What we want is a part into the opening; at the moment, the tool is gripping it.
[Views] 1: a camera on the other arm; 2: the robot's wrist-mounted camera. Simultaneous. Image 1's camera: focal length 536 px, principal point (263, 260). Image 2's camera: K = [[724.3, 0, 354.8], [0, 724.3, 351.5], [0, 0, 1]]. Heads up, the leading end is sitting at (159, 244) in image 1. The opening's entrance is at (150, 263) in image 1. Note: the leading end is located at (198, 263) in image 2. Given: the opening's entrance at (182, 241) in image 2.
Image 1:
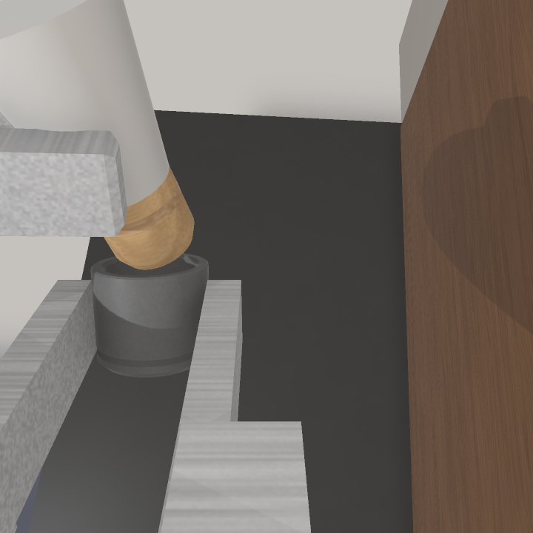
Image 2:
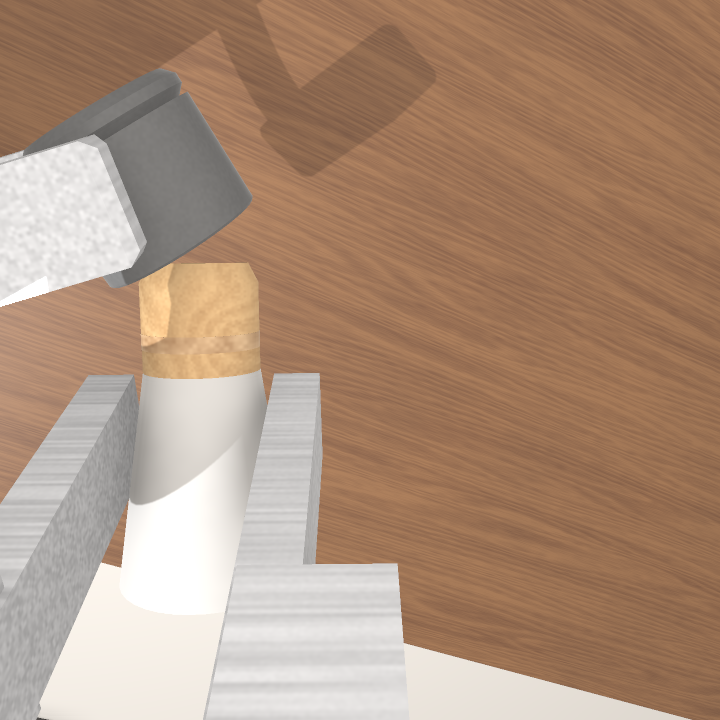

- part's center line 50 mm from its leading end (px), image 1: (48, 40)
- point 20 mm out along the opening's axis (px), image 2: (248, 337)
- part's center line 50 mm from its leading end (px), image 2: (208, 541)
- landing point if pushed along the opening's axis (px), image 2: (182, 239)
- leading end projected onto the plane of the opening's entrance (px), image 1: (160, 264)
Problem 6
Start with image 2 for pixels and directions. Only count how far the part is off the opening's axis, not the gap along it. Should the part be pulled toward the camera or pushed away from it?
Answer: pulled
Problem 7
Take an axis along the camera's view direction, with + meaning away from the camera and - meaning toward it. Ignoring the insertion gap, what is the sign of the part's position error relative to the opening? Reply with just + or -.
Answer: +
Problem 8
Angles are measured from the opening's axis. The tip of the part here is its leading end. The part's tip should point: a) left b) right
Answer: a
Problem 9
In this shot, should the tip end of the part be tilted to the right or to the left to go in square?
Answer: It should be tilted to the left.
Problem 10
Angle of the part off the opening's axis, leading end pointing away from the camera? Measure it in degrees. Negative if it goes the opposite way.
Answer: 9
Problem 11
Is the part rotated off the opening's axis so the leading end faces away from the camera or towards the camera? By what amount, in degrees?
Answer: away, 9°
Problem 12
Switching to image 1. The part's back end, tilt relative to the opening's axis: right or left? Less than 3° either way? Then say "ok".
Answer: left
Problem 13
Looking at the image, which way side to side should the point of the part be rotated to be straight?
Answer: Left
